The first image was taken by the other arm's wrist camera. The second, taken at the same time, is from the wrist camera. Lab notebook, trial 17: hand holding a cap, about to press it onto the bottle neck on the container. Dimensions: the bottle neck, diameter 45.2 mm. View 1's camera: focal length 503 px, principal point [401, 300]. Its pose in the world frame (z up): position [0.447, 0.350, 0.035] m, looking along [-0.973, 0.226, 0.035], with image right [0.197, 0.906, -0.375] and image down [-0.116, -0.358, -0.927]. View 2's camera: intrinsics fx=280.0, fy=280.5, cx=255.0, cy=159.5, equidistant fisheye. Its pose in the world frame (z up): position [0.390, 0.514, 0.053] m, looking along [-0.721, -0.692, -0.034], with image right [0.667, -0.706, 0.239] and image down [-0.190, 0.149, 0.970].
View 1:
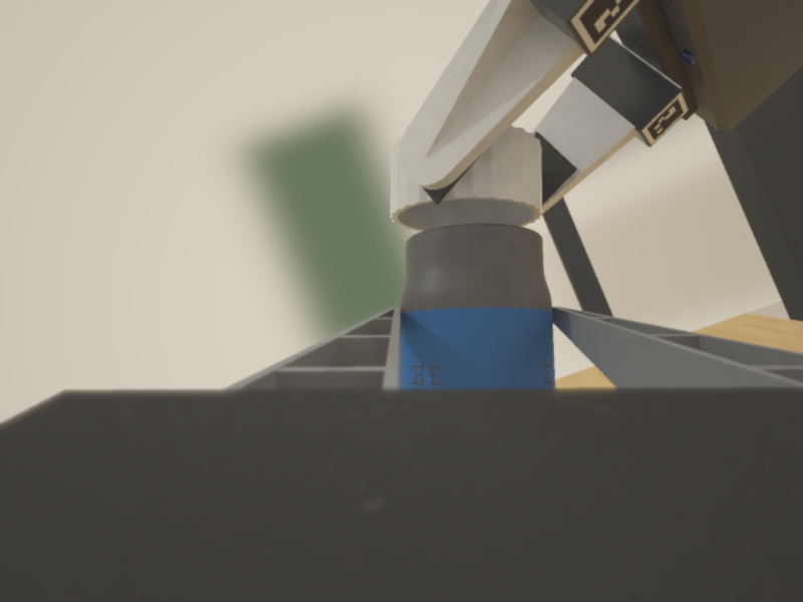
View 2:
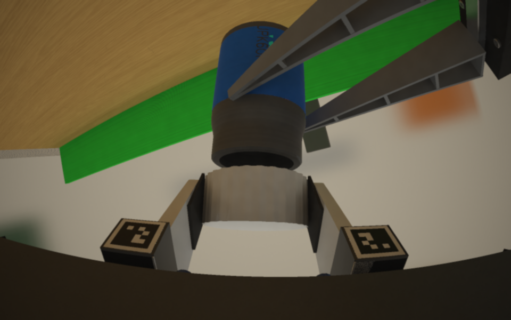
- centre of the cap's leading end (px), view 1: [464, 218]
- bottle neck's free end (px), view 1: [472, 240]
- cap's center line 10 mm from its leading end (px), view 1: [464, 189]
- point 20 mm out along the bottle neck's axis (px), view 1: [471, 183]
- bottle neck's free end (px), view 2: [256, 163]
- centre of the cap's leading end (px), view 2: [256, 180]
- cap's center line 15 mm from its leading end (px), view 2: [255, 210]
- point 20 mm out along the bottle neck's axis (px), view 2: [254, 203]
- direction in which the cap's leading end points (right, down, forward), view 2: [0.03, -0.95, 0.32]
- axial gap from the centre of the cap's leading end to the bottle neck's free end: 0.82 cm
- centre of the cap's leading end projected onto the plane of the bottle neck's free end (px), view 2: [256, 165]
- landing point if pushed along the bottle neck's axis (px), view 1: [465, 241]
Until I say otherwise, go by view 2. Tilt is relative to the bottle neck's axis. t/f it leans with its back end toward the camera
true
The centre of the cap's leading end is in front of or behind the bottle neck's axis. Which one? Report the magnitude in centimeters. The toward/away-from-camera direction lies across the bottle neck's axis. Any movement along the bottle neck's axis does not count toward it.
0.27 cm behind
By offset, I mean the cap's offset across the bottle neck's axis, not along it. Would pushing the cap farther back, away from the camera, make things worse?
Yes
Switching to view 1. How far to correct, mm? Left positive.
-2.5 mm
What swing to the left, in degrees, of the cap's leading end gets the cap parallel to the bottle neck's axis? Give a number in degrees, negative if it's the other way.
-1
